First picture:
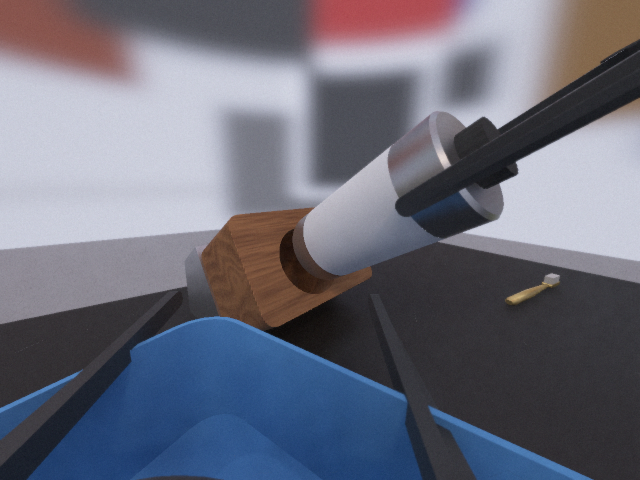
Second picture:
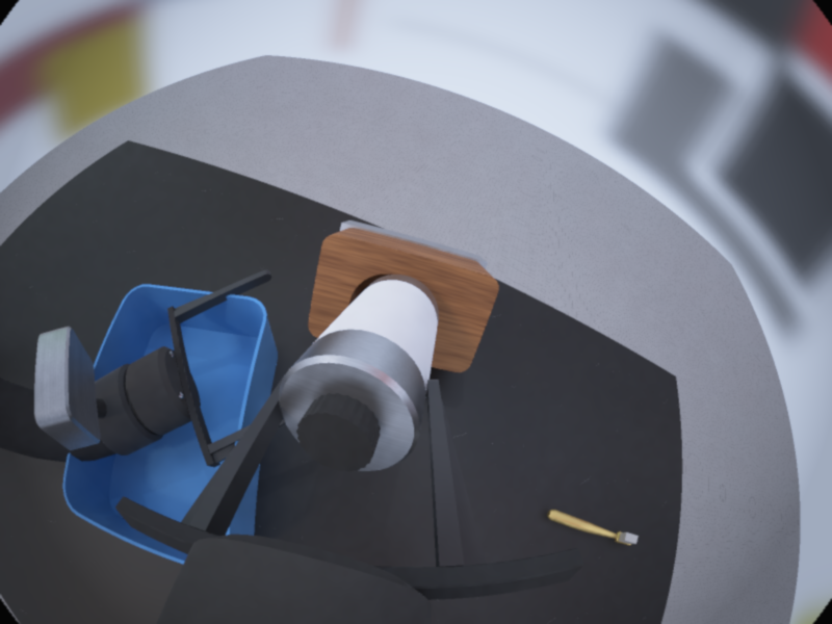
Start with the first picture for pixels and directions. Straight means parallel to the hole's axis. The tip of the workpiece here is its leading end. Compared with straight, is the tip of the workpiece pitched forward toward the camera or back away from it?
The tip is pitched back away from the camera.
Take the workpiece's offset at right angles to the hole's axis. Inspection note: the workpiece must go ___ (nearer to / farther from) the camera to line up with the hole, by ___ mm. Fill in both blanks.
Nearer to, 9.4 mm
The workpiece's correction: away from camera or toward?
Toward the camera.
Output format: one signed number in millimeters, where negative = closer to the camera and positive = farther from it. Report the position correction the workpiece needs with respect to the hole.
-9.4
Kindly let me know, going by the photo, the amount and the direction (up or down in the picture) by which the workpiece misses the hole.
Up, 4.2 mm
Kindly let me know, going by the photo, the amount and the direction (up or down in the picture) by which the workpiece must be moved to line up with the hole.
Down, 4.2 mm
